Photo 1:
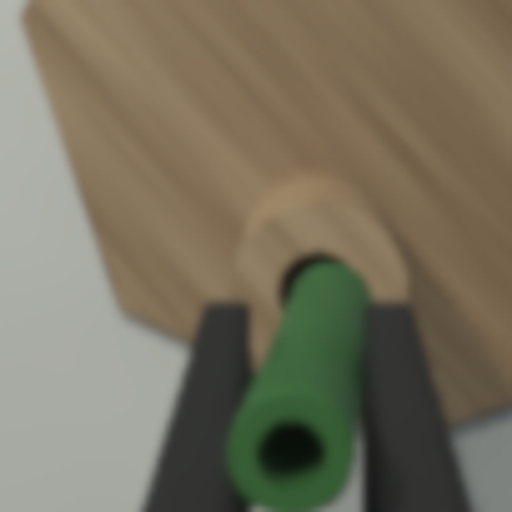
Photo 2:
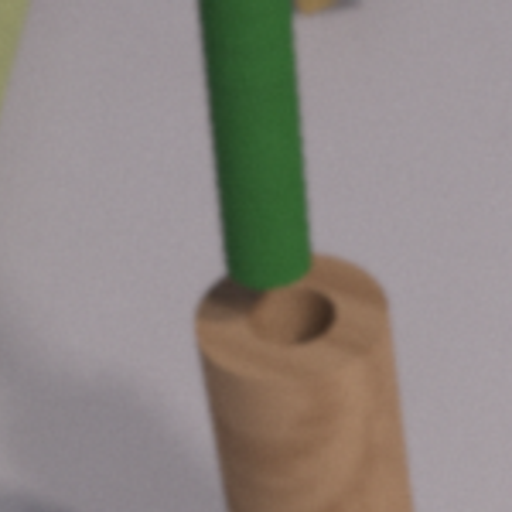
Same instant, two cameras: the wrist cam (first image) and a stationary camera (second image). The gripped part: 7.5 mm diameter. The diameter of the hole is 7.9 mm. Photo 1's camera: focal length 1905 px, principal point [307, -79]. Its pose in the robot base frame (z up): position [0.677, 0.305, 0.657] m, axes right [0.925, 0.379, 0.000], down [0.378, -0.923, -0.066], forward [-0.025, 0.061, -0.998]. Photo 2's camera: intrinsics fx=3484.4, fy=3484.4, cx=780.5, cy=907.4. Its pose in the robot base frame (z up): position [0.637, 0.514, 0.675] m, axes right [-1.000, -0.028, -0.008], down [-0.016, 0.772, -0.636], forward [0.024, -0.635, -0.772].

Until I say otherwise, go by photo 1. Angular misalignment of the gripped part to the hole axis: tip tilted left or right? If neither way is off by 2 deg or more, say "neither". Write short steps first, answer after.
Tip at [332, 303]
50 mm back along its center line: [303, 411]
If it were straight, that would be at [342, 406]
The difference has a component of 39.3 px left
At about 15.3 px/mm, that's 39.3 / 15.3 = 2.6 mm
Its rear end leans asin(2.6 / 50) = 3° that way, so its tip points right
=> right
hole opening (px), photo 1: [318, 292]
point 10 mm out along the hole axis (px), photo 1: [319, 307]
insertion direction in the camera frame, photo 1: [0.00, 0.07, 1.00]
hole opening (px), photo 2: [291, 315]
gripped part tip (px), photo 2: [268, 261]
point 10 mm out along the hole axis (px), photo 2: [277, 225]
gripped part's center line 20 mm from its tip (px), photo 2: [250, 65]
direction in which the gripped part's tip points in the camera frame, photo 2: [-0.04, 0.65, 0.76]
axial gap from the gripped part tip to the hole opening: 6.3 mm
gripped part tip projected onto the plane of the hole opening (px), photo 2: [277, 318]
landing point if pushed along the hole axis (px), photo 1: [331, 294]
